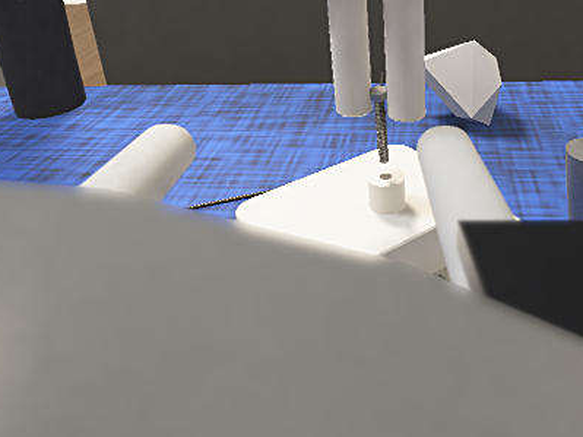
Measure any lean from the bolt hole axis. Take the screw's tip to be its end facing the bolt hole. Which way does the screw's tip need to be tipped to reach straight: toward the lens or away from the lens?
Toward the lens, by 5°.
